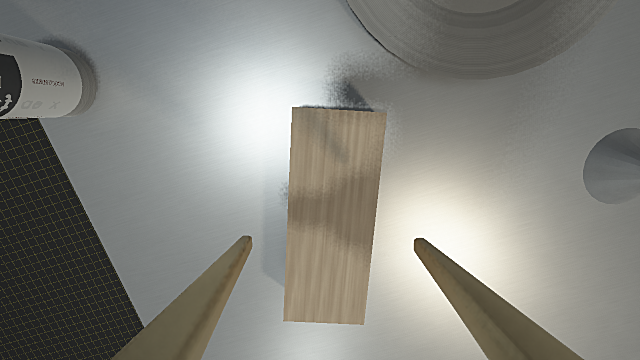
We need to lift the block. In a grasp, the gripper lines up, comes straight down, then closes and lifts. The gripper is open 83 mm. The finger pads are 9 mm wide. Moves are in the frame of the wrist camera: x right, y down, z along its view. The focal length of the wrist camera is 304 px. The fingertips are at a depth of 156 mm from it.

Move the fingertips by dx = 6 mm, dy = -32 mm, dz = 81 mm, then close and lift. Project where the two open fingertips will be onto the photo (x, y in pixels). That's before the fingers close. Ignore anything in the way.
(282, 179) and (388, 181)

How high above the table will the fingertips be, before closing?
20 mm

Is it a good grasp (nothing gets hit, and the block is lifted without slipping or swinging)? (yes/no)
yes
